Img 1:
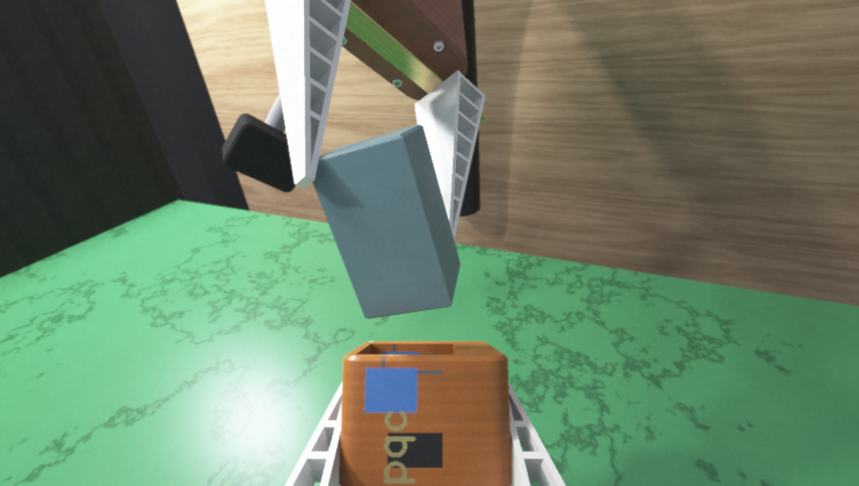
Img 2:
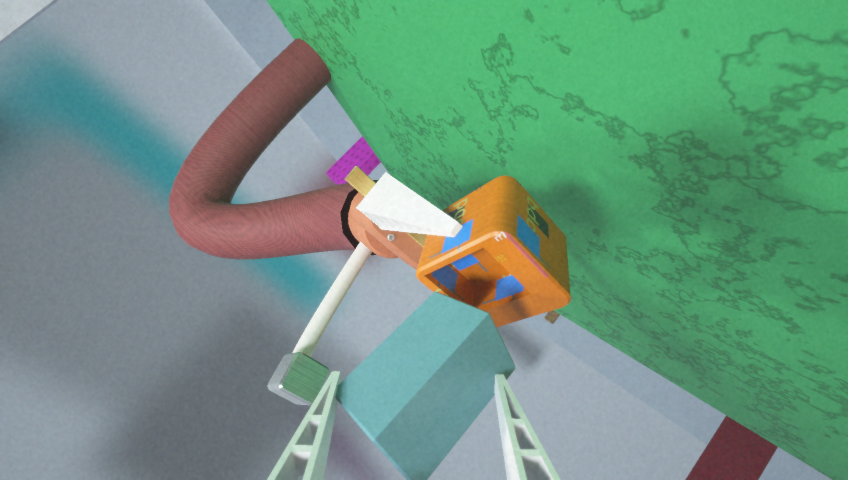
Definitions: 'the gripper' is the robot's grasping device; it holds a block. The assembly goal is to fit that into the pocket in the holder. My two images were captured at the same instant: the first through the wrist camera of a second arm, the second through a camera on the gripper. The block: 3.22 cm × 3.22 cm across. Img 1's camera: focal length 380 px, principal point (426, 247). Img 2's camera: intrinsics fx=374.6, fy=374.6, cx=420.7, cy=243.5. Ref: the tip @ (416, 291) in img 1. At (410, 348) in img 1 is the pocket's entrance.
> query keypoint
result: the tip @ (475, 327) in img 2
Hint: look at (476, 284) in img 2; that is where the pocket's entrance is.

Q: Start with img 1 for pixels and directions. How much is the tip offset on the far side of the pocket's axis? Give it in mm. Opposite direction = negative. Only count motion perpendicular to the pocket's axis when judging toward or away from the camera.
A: 0.1
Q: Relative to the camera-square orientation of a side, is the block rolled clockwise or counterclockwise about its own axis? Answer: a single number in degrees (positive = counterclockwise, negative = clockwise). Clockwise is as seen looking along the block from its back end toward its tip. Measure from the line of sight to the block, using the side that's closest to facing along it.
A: -20
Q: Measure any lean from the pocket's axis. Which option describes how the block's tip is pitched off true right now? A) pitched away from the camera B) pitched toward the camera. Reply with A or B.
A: A
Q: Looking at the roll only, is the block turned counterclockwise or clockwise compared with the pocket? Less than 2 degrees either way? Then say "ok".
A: clockwise
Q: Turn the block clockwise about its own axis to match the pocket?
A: no
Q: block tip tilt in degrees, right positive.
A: 17
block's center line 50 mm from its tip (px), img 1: (376, 165)
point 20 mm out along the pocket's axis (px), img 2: (471, 321)
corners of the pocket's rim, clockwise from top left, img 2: (424, 275), (483, 247), (531, 294), (471, 314)
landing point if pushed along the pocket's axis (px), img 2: (480, 287)
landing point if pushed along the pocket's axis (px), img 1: (416, 348)
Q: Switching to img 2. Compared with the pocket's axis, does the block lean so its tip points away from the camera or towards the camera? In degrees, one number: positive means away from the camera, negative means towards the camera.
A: -9
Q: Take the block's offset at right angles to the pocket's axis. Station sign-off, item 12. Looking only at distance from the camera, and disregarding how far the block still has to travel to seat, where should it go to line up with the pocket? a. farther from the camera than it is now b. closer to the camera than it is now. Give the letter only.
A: b
